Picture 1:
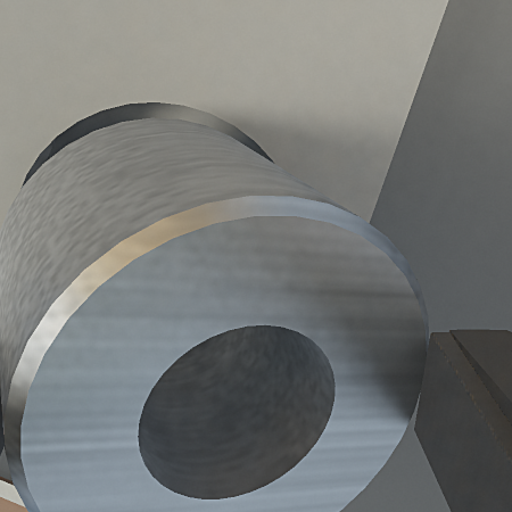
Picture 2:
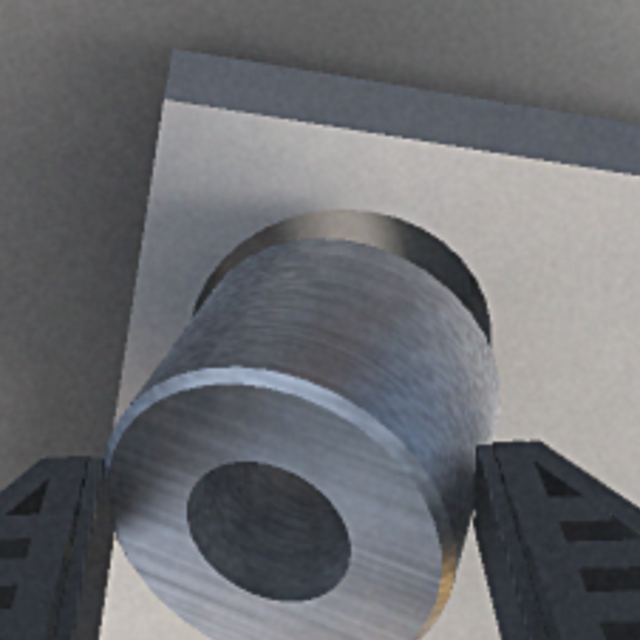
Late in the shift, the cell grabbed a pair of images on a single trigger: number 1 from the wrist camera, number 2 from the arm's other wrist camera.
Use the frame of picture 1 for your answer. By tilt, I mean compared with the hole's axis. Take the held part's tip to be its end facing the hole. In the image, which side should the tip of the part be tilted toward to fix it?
Right
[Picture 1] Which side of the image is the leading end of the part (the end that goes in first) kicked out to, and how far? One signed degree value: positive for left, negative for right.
19°
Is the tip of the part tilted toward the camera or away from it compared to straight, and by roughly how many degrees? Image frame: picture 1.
Away from the camera, 4°
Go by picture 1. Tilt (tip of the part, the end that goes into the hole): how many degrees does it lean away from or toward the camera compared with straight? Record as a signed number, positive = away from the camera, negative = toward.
4°
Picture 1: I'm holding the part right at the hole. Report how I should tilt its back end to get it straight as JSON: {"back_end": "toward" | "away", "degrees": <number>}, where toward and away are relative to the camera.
{"back_end": "away", "degrees": 4}
